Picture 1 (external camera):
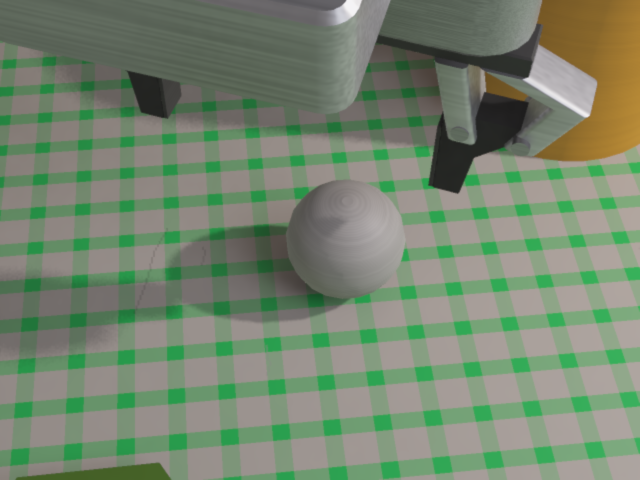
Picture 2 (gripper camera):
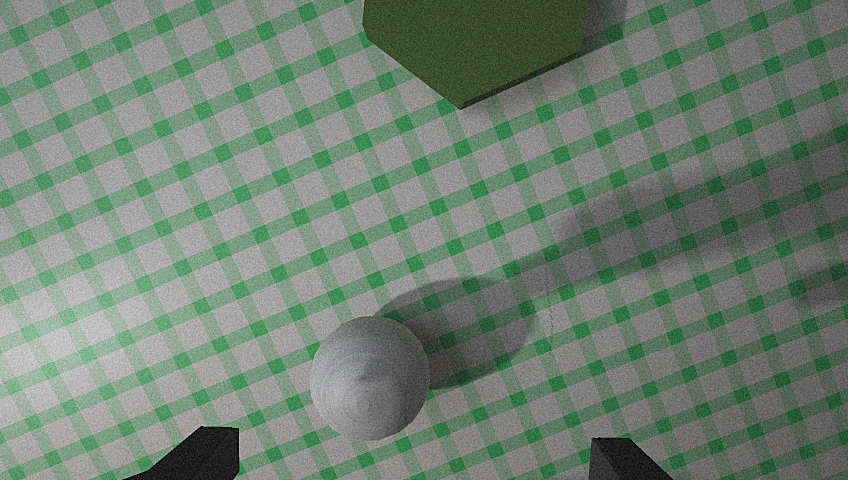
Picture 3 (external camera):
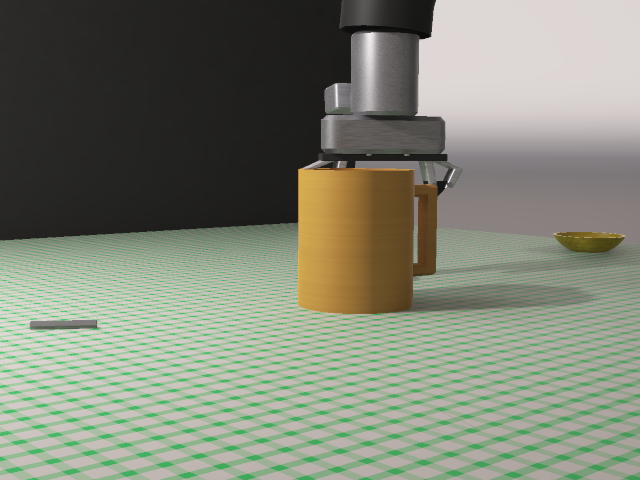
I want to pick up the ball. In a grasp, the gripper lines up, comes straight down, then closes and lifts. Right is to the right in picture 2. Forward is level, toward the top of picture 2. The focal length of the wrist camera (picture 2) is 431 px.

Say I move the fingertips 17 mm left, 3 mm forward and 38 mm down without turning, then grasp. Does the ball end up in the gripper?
Yes.

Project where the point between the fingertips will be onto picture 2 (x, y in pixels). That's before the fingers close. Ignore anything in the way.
(360, 367)

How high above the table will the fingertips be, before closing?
20 mm

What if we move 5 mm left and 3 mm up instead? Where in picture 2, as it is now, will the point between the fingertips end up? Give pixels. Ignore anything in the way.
(391, 463)
